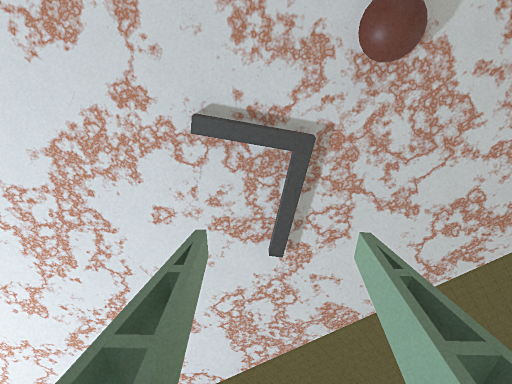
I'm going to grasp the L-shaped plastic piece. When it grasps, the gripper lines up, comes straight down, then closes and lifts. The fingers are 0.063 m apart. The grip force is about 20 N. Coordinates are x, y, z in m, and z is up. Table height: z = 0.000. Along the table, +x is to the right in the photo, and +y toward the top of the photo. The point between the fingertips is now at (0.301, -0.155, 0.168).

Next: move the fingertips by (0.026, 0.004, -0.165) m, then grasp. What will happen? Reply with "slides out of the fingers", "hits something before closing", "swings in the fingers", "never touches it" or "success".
hits something before closing

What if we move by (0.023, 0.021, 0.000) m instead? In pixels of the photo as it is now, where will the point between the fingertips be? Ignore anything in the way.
(343, 201)

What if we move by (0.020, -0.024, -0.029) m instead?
(311, 246)
